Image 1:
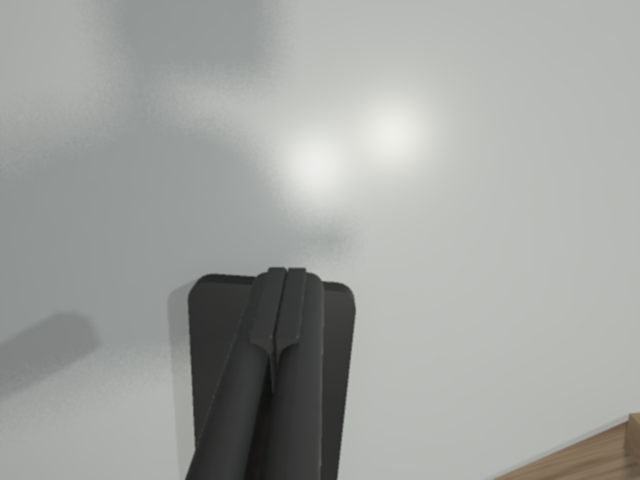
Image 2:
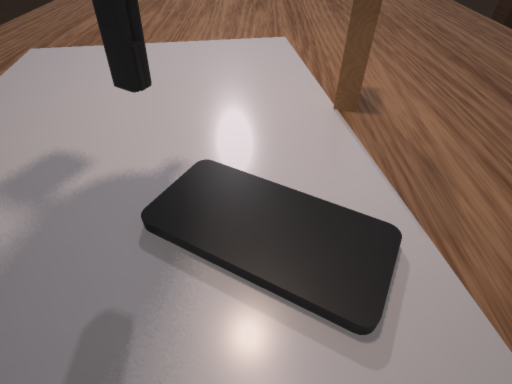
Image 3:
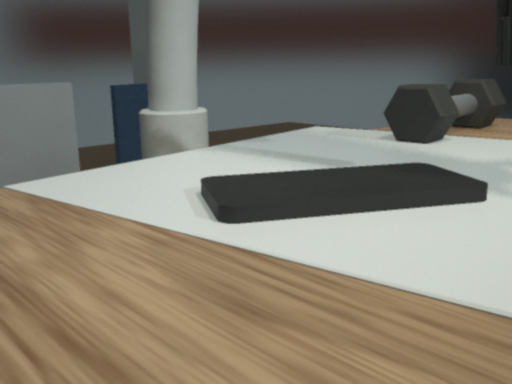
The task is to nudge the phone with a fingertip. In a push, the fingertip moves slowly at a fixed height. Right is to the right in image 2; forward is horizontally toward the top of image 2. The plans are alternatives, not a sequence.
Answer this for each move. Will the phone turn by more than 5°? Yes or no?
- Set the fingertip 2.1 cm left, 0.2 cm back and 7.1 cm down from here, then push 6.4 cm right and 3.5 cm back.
No
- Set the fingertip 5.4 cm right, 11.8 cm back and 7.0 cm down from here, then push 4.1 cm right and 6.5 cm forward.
No
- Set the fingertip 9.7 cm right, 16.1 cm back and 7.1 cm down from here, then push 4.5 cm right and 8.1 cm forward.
Yes
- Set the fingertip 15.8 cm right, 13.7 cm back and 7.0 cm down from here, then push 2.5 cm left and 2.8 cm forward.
No
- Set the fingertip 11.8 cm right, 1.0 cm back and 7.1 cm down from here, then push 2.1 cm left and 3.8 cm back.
No
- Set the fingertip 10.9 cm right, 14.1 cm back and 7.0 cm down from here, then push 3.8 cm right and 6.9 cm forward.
Yes
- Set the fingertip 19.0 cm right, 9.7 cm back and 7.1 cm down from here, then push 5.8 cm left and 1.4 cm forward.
No
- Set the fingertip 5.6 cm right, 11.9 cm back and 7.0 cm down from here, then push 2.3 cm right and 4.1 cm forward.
No
